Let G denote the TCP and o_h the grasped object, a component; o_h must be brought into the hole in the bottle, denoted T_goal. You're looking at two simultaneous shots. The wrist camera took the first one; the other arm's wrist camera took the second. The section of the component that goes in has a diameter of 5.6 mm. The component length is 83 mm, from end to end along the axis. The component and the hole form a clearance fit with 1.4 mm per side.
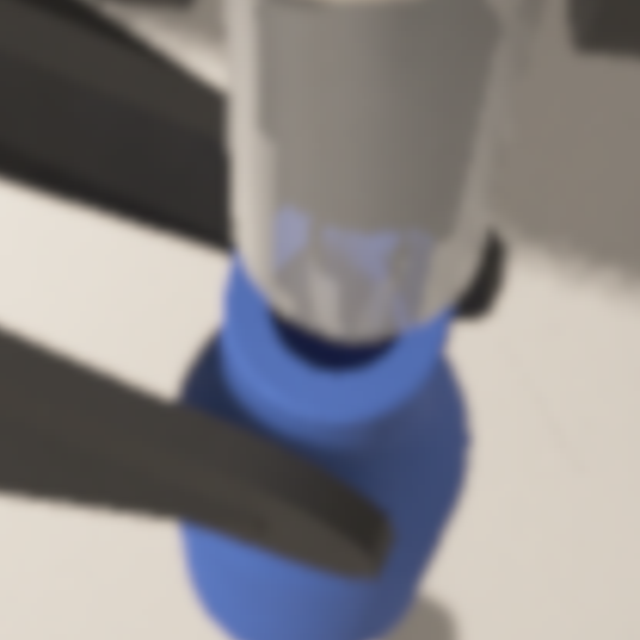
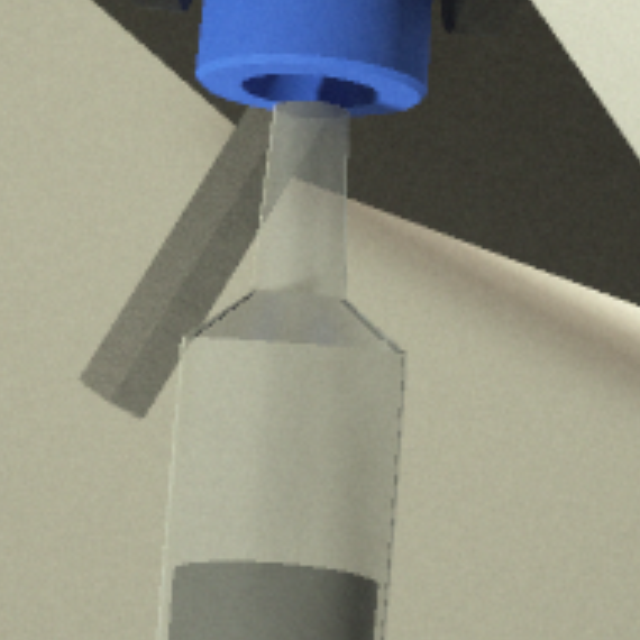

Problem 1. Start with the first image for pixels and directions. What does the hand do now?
It's lined up and straight, so push it straight in.
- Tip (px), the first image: (351, 303)
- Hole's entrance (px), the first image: (338, 305)
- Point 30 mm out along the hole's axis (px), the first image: (363, 116)
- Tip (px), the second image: (311, 109)
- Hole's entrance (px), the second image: (310, 91)
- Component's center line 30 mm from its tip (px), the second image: (273, 608)
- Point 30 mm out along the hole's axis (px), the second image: (263, 593)
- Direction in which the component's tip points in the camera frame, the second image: [0.08, -0.96, 0.26]
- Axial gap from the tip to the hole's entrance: 1 mm
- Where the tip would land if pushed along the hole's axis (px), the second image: (312, 94)
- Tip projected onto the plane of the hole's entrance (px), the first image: (350, 308)
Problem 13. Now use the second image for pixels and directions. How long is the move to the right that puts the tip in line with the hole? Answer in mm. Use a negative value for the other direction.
0
